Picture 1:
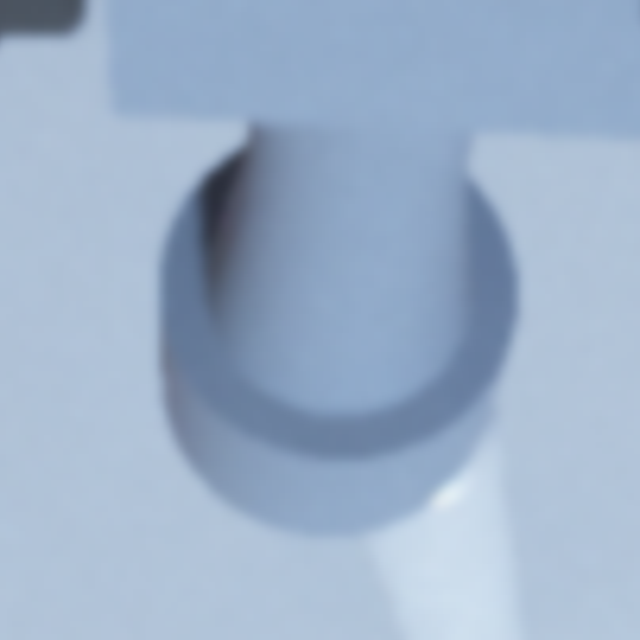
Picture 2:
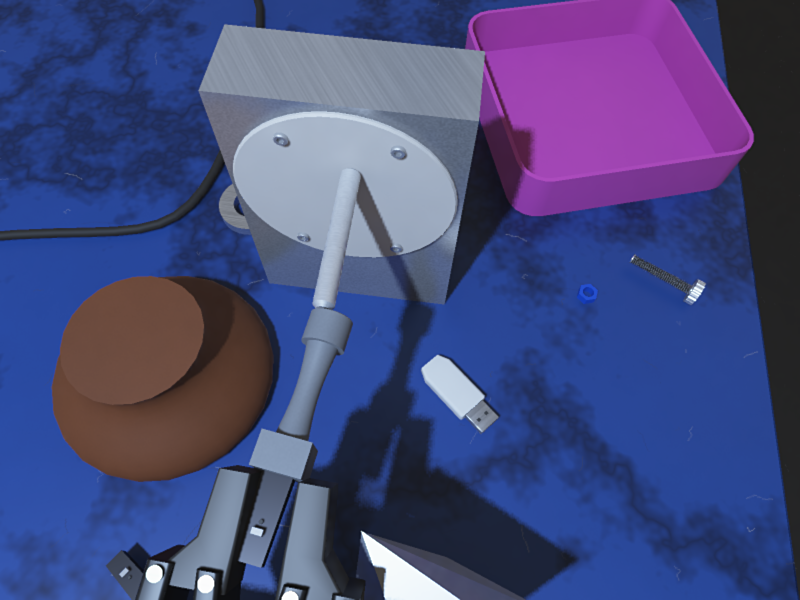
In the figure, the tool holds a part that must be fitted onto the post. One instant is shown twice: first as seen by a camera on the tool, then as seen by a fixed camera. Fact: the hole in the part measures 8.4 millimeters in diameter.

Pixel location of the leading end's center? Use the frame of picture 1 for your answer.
(327, 378)
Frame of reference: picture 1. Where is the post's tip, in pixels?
(411, 416)
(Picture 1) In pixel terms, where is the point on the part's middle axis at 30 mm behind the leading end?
(364, 90)
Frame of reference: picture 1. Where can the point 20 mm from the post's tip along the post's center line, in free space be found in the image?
(379, 282)
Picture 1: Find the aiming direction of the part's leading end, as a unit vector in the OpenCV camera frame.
[-0.09, 0.42, 0.90]
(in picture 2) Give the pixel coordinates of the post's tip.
(322, 309)
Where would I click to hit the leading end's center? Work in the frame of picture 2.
(332, 317)
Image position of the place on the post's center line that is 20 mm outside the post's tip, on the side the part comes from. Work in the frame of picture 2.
(311, 362)
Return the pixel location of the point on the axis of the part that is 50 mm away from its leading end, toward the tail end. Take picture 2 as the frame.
(285, 457)
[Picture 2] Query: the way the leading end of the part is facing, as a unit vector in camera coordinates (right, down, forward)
[0.26, -0.89, 0.38]
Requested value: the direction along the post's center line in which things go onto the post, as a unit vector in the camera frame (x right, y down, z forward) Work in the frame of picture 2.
[0.13, -0.88, 0.46]
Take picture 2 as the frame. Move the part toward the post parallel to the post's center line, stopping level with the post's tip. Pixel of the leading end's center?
(333, 312)
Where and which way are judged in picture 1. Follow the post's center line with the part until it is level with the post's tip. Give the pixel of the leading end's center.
(331, 390)
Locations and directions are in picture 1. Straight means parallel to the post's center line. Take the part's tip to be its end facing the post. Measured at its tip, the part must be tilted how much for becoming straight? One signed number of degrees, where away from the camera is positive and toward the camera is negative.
+2°
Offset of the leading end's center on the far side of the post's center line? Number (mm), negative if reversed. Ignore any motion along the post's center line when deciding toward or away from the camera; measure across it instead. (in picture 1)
2
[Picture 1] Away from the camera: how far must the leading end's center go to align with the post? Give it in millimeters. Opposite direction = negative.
-2
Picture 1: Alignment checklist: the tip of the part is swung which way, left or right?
left
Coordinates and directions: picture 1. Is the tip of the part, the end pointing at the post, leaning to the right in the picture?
No
